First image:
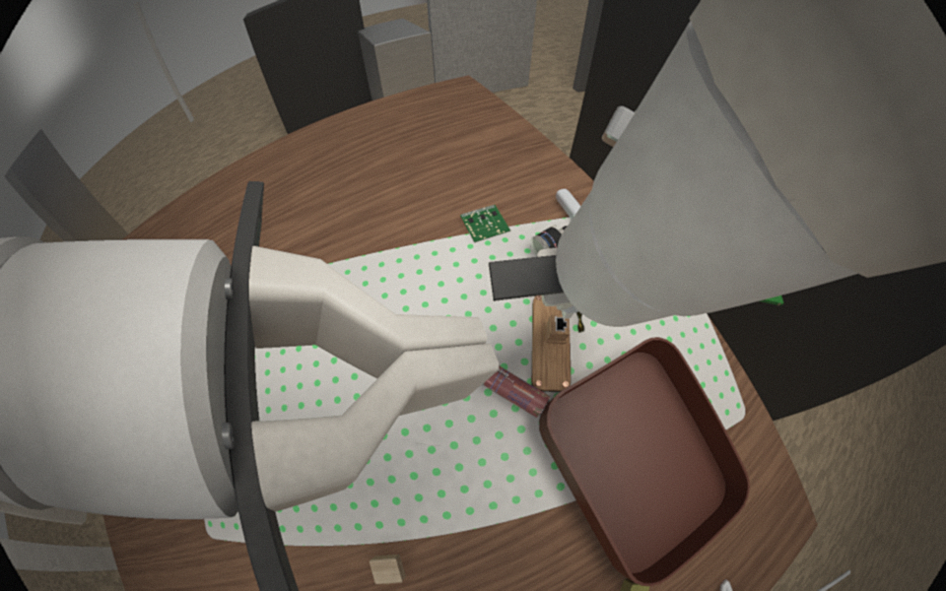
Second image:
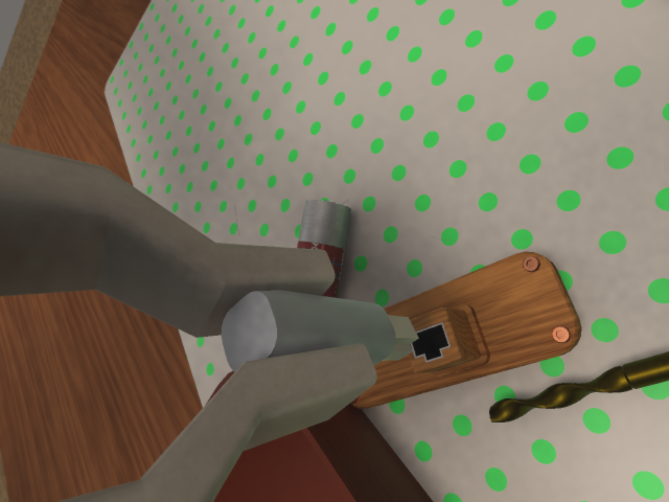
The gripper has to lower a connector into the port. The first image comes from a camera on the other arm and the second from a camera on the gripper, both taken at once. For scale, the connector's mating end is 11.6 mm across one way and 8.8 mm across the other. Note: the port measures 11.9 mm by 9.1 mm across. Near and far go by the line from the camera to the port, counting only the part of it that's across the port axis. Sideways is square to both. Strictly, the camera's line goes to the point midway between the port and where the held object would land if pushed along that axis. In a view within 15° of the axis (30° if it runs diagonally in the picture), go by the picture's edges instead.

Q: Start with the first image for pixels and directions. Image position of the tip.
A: [565, 312]
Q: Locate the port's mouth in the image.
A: [560, 324]
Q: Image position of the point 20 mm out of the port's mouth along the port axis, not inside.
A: [565, 314]
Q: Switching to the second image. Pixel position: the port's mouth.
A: [428, 340]
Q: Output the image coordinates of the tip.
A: [398, 337]
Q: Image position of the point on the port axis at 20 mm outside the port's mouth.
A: [395, 340]
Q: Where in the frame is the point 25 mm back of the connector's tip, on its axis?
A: [343, 335]
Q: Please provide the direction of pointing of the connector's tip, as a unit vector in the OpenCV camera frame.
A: [0.63, 0.17, 0.76]
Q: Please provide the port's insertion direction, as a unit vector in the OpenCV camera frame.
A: [0.63, 0.16, 0.76]
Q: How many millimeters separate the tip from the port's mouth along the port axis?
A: 20.7 mm
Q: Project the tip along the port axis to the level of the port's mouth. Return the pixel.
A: [431, 338]
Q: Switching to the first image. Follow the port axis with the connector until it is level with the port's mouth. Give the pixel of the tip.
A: [559, 322]
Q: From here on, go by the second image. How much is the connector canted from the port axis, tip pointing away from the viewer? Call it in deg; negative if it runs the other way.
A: 0
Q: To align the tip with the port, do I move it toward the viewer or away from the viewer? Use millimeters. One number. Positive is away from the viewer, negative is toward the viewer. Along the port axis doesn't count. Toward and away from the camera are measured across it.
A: 1.1
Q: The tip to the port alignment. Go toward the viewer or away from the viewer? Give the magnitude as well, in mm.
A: 1.1 mm away
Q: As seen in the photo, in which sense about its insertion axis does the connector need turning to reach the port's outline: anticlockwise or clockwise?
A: clockwise
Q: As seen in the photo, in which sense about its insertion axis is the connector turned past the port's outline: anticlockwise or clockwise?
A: anticlockwise
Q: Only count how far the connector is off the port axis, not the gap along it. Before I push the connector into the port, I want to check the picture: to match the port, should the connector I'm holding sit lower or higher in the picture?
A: lower
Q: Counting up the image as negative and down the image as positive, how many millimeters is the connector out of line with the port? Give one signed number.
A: -0.7 mm
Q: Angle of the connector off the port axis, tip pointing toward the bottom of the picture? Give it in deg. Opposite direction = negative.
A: 1
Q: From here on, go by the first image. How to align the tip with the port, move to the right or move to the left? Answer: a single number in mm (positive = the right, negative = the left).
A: 0.9
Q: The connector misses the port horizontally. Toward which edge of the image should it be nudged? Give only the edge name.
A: right
